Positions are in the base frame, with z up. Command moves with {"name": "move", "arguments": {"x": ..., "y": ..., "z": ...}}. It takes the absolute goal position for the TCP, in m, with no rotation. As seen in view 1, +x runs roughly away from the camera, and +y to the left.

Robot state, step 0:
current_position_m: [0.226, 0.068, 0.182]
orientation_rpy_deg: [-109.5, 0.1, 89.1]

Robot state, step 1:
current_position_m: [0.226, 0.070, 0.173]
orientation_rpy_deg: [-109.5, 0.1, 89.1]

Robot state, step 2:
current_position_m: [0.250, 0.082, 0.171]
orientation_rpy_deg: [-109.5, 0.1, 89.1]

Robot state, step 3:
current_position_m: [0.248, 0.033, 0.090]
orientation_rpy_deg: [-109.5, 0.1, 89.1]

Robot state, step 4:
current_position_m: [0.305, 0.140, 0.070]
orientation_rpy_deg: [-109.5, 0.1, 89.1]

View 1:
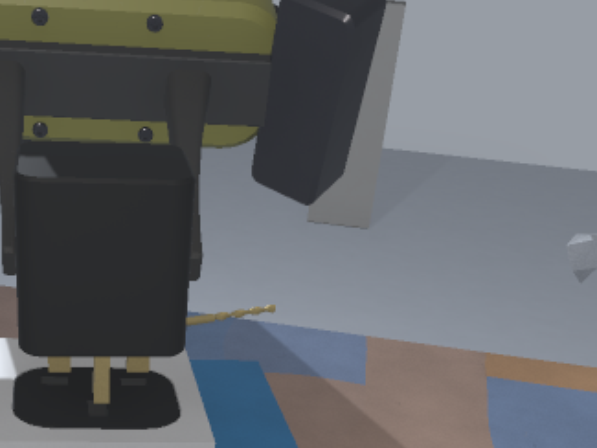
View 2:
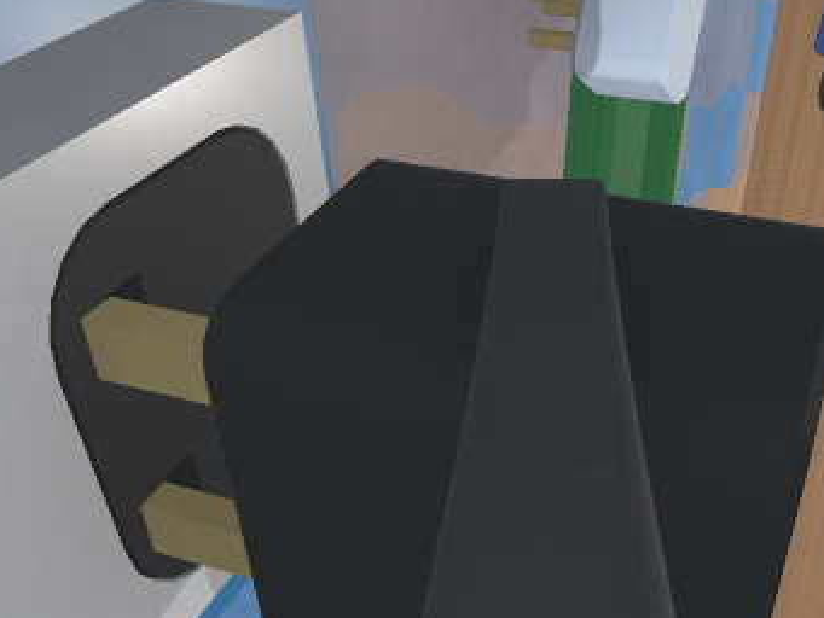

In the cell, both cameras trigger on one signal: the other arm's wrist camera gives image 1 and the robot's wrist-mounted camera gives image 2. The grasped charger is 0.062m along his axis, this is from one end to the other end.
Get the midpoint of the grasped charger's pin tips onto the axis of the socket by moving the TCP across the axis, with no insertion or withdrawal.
{"name": "move", "arguments": {"x": 0.300, "y": 0.141, "z": 0.070}}
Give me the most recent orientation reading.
[-109.5, 0.1, 89.1]
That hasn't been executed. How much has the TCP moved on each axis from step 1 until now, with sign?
[0.079, 0.070, -0.103]
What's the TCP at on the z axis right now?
0.070 m
